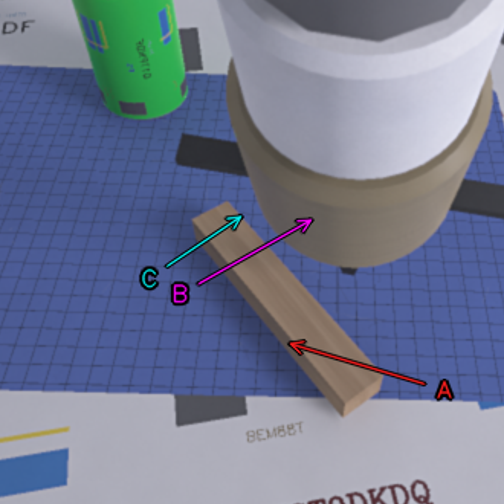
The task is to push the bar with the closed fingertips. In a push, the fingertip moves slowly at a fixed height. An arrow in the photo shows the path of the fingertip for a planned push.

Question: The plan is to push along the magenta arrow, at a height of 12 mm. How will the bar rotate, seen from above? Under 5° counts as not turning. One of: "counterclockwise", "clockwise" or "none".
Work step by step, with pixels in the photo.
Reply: The push goes from (198, 283) to (310, 220).
In the photo, it goes mostly right.
The center of mass is at (280, 300).
The push's line passes above the center of mass.
Pushing right, above the center of mass, turns it clockwise.
Answer: clockwise
